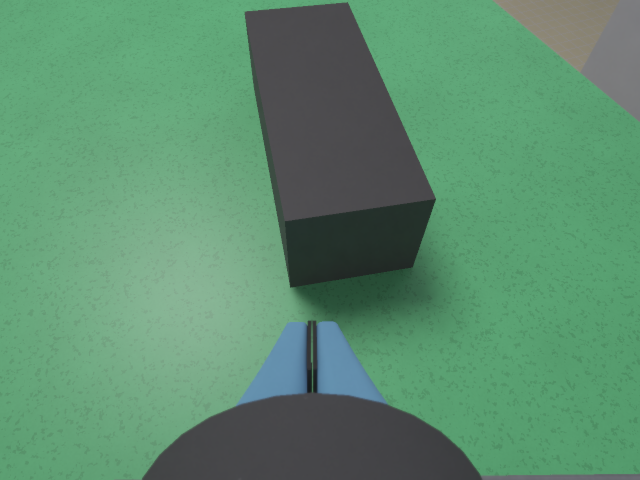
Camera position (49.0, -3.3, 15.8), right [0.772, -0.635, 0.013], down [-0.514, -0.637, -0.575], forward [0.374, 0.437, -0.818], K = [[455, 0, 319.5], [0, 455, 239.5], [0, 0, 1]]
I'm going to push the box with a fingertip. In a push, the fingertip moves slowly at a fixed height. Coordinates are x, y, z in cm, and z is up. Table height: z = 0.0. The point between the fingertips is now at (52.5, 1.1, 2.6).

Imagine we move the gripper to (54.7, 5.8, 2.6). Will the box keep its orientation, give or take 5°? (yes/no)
no

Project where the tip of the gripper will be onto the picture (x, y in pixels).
(277, 208)

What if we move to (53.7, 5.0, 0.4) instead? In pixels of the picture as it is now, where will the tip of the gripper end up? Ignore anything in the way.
(274, 268)

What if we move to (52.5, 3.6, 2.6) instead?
(264, 279)
